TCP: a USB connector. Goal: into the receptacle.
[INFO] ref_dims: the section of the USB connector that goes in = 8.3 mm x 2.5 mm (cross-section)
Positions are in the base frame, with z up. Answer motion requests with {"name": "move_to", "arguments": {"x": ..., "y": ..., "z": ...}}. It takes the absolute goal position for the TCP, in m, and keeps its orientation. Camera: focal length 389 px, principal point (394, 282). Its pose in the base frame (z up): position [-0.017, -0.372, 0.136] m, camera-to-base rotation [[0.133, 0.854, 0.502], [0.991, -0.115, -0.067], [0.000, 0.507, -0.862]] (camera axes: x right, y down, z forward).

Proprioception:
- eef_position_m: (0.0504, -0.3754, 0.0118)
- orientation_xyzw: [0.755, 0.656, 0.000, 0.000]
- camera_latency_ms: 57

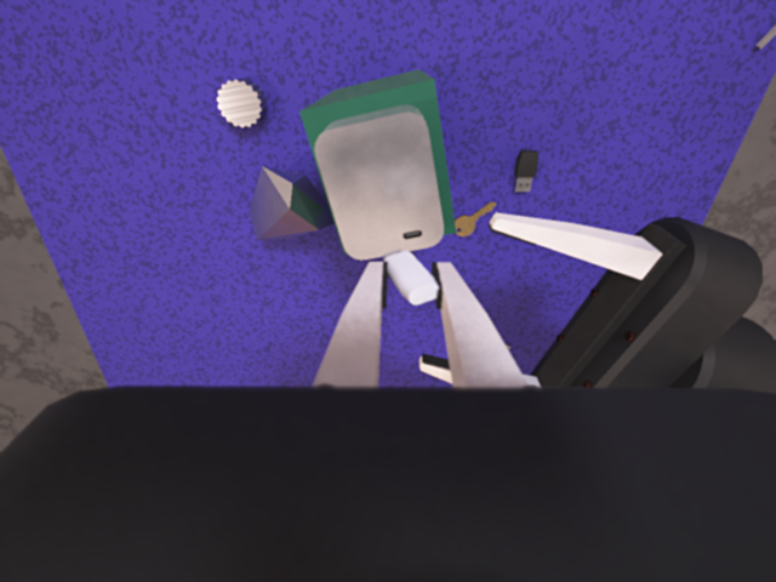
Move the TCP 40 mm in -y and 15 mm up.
{"name": "move_to", "arguments": {"x": 0.0504, "y": -0.4154, "z": 0.0268}}
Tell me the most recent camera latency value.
57 ms
